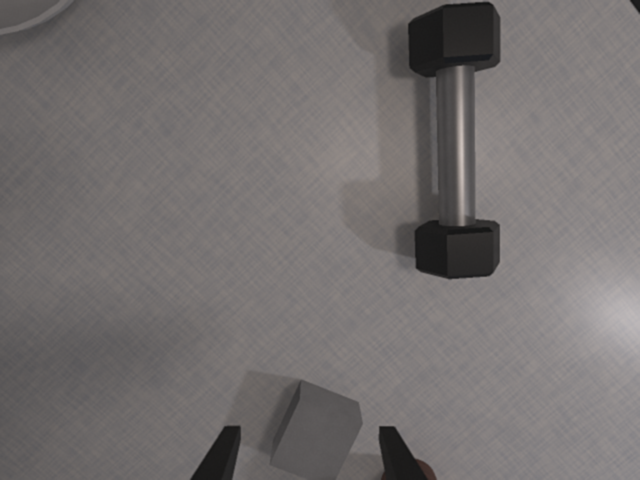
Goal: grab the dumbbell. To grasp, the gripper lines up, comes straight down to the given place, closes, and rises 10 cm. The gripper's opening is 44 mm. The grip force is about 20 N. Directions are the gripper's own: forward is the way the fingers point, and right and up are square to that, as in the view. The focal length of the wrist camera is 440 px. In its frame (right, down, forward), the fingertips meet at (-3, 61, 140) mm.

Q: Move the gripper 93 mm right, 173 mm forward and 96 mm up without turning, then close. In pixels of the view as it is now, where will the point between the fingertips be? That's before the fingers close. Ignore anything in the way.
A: (451, 146)

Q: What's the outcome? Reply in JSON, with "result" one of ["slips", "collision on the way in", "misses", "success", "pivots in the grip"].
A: {"result": "success"}

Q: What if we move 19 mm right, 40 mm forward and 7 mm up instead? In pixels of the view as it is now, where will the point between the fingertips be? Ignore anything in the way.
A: (357, 357)

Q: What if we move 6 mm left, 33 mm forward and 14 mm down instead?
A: (294, 413)

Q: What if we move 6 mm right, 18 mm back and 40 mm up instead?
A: (334, 334)

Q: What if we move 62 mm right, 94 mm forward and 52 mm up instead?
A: (432, 229)

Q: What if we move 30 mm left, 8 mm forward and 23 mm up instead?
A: (217, 352)

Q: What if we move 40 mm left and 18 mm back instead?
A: (165, 470)

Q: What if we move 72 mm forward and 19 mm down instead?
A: (310, 378)
